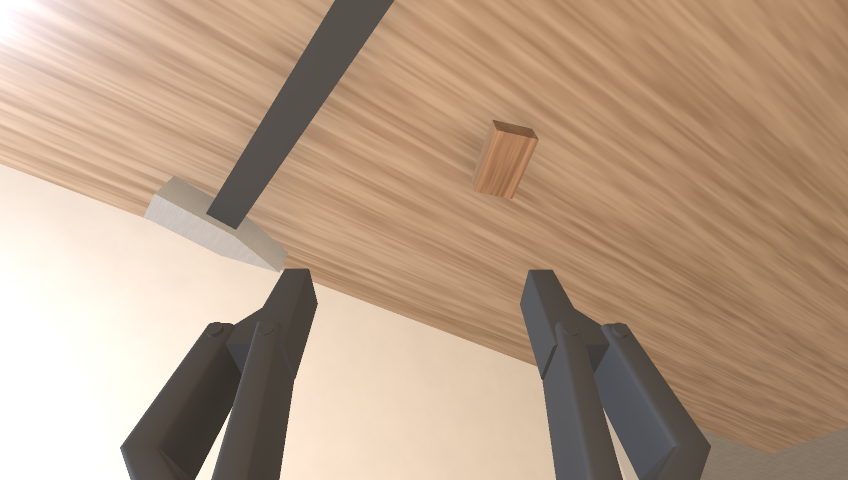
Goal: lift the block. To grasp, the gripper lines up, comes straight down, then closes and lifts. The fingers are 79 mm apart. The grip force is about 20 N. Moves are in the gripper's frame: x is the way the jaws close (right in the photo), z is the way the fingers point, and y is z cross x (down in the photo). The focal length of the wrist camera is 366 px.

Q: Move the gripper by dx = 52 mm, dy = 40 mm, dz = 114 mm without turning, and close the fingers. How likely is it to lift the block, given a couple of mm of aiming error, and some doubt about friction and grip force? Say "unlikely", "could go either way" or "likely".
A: unlikely

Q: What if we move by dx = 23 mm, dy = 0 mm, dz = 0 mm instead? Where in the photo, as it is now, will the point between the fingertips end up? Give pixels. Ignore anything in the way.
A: (480, 287)

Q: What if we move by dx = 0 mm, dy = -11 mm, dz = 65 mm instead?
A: (419, 176)

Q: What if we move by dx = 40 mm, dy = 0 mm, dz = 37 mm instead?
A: (507, 229)

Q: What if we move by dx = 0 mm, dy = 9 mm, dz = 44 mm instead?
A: (419, 235)

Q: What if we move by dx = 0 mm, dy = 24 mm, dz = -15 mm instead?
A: (418, 360)

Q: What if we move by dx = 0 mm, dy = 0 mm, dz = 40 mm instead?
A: (419, 224)

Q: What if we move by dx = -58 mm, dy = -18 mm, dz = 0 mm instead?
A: (250, 250)

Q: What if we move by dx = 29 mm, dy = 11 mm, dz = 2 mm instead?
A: (491, 302)
